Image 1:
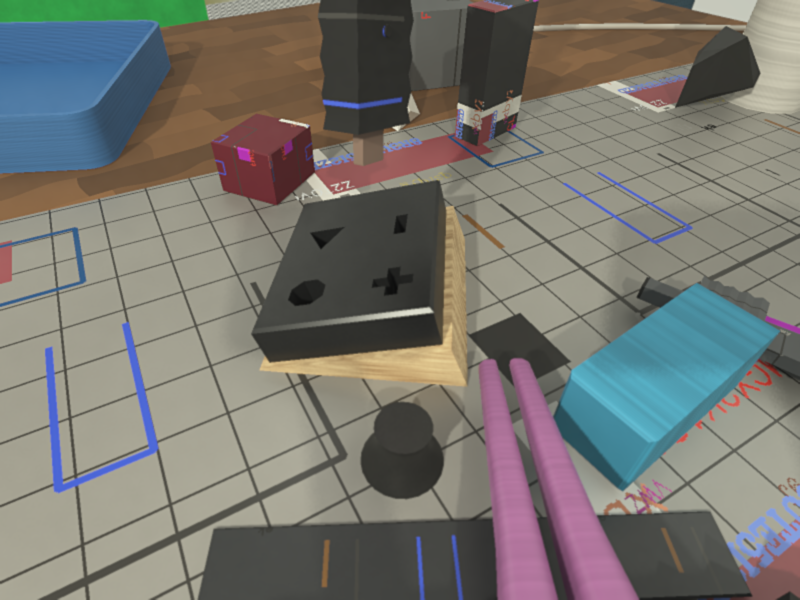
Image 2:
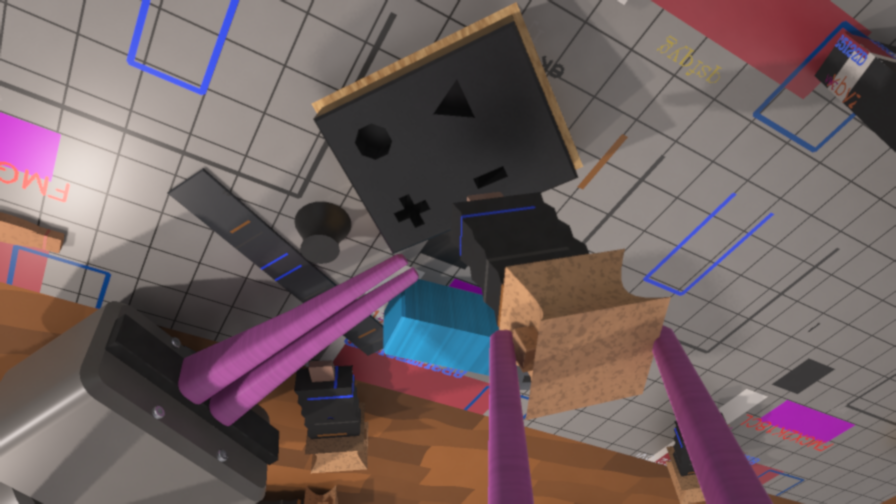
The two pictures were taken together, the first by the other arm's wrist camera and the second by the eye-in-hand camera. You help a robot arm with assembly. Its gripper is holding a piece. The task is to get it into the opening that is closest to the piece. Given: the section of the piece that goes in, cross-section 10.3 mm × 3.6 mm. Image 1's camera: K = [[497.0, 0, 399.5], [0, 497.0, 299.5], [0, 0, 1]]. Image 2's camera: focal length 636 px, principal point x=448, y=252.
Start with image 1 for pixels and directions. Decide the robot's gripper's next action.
Swing the piece's back end 17° left and 11° toward the camera, pivoting on its leading end. Roll it 27° counterclockwise, as seen from its back end. Move the piece 4.0 mm right. Then push it straight in.
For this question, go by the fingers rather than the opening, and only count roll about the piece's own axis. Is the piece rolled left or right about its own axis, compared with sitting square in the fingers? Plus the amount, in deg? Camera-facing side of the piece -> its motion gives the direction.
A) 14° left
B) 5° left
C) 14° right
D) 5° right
B
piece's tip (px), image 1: x=368, y=162
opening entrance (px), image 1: x=400, y=223
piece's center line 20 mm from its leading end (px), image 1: x=368, y=90
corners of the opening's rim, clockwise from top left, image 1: x=396, y=215, x=407, y=213, x=405, y=232, x=393, y=234
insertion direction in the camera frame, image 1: [0.24, 0.72, 0.65]
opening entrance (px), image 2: x=490, y=177
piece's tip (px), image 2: x=483, y=198
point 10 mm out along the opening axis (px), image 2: x=490, y=189
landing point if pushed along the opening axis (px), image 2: x=482, y=168
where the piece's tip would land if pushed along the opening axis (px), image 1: x=389, y=227
